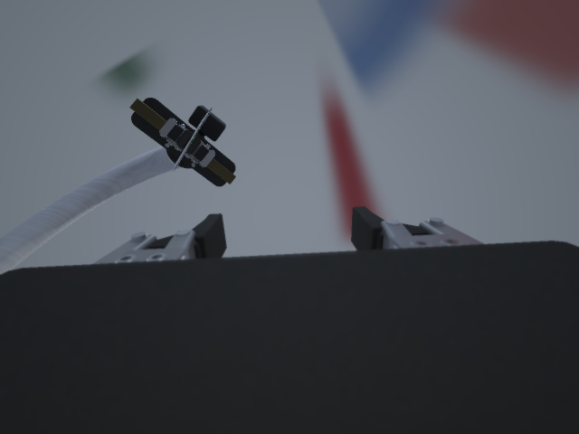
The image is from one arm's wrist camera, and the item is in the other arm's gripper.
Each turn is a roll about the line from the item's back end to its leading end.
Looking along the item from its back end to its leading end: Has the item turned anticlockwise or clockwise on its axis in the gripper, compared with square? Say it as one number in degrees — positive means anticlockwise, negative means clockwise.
-7
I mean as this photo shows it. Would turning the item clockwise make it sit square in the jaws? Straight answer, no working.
Yes
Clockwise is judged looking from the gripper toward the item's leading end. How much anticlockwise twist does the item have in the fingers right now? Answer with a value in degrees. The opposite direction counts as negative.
-7
